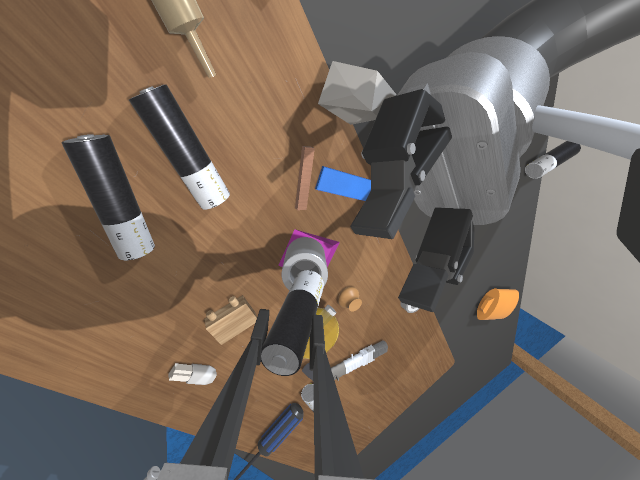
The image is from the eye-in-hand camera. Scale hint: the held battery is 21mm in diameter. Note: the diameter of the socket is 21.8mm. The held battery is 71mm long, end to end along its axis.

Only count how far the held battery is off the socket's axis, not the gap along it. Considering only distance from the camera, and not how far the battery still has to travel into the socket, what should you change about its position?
Move it closer to the camera
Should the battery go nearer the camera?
Yes
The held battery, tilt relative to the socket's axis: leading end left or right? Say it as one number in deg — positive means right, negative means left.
12
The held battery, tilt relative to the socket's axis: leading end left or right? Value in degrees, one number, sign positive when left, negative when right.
-12
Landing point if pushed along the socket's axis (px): x=309, y=279
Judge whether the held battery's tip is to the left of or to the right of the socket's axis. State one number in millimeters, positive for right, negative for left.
3.6
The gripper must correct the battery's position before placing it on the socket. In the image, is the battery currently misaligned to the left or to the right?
To the right
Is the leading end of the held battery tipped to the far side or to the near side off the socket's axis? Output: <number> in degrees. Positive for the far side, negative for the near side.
-7
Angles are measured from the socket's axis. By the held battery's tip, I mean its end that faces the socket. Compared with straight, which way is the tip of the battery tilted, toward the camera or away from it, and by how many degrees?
Toward the camera, 7°
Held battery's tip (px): x=309, y=282
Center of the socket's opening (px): x=304, y=275
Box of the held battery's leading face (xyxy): [295, 270, 324, 295]
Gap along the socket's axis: 5.2 mm
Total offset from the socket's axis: 5.1 mm
